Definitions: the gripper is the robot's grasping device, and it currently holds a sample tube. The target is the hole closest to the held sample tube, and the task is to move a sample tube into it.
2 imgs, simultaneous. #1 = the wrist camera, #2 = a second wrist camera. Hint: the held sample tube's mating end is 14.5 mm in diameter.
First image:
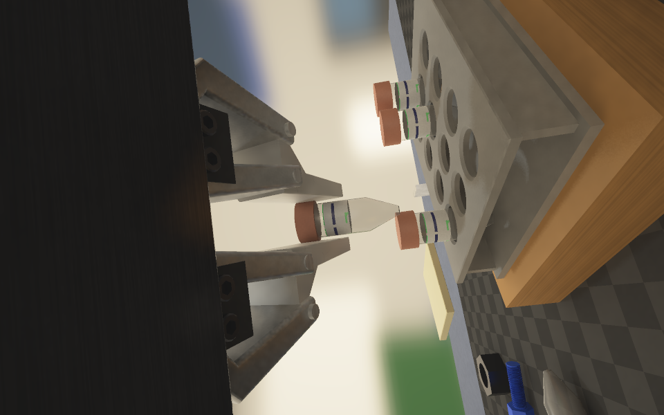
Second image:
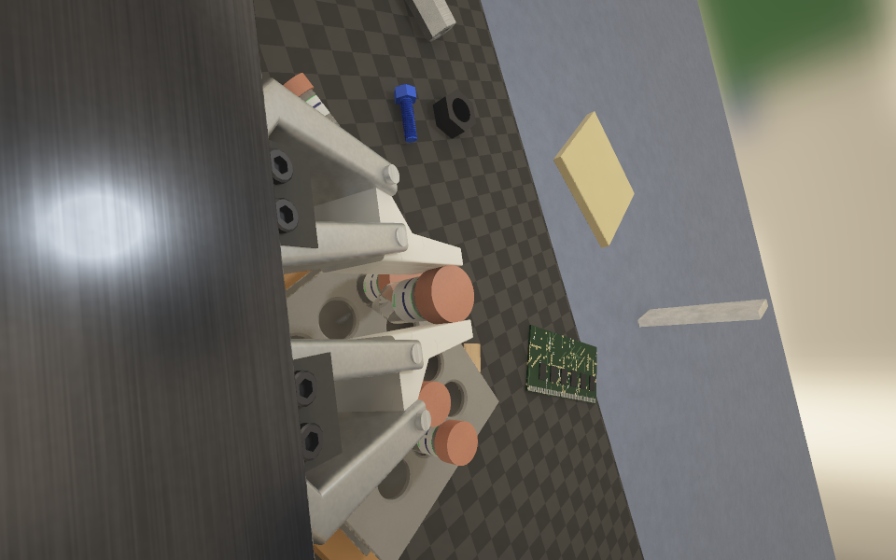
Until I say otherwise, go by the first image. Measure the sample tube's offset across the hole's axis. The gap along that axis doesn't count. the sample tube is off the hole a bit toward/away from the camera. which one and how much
away, 3 mm

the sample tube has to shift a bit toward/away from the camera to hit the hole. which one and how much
toward, 3 mm

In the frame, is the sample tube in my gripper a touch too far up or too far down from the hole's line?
down
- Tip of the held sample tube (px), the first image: x=399, y=209
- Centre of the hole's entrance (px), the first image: x=458, y=193
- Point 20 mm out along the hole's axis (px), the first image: x=407, y=201
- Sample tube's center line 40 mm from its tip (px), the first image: x=305, y=222
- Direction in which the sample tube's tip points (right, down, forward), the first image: [0.99, -0.13, -0.11]
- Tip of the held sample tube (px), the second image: x=376, y=306
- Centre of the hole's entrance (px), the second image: x=339, y=319
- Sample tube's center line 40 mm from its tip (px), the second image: x=448, y=294
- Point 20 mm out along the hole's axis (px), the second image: x=365, y=315
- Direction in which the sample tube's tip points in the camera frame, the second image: [-0.67, 0.13, 0.73]
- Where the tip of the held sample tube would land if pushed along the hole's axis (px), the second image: x=345, y=311
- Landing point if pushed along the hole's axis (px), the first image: x=457, y=201
